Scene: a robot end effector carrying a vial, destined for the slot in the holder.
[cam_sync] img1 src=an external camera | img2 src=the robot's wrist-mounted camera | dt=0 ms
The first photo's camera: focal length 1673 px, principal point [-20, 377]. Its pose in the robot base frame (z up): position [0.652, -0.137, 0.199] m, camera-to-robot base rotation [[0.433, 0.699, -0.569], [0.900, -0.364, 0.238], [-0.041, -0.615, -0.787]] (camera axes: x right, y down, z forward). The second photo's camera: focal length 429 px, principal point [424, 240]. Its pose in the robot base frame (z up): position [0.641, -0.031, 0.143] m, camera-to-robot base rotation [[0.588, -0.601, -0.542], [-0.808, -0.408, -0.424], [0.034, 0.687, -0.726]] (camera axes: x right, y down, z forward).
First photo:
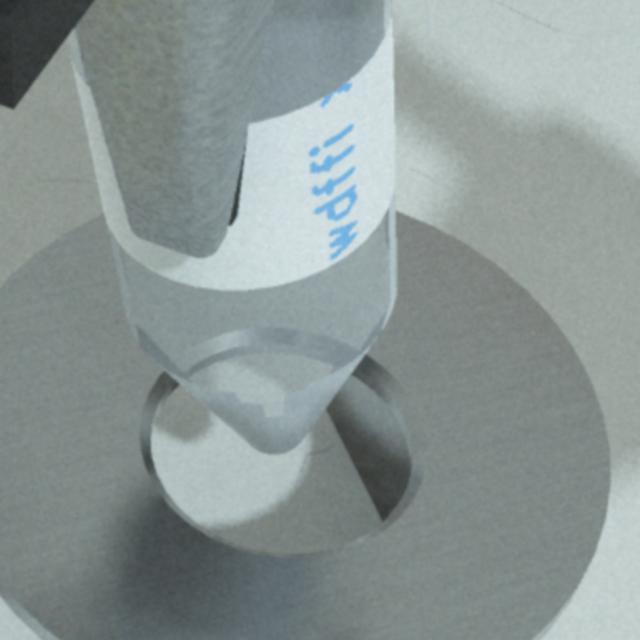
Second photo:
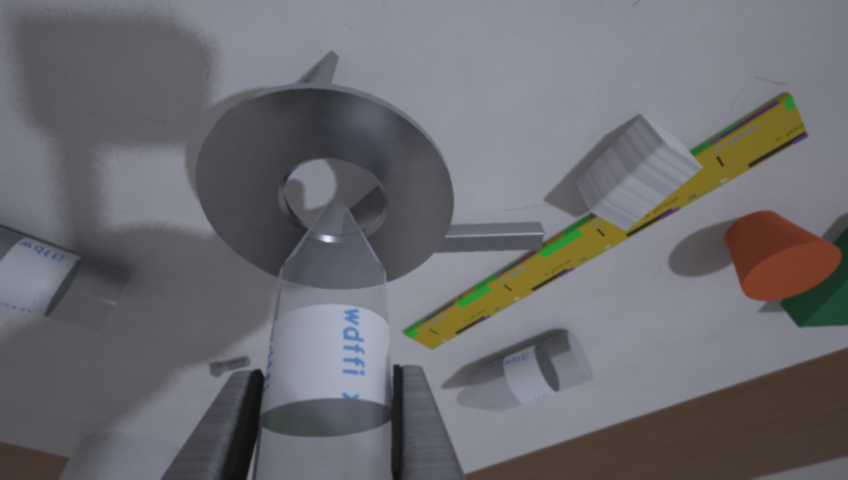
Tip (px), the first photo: [274, 430]
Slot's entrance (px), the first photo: [281, 436]
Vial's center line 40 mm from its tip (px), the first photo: [247, 190]
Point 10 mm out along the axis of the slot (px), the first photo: [290, 384]
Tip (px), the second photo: [336, 209]
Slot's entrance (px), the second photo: [334, 203]
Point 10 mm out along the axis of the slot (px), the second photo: [330, 225]
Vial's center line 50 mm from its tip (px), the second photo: [330, 366]
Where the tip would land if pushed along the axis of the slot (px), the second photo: [337, 205]
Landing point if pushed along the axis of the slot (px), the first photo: [273, 439]
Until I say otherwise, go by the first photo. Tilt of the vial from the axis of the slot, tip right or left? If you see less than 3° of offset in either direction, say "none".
Right
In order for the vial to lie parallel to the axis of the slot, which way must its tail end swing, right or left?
Right
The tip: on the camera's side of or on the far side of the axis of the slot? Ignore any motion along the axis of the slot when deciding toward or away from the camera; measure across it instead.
Camera's side
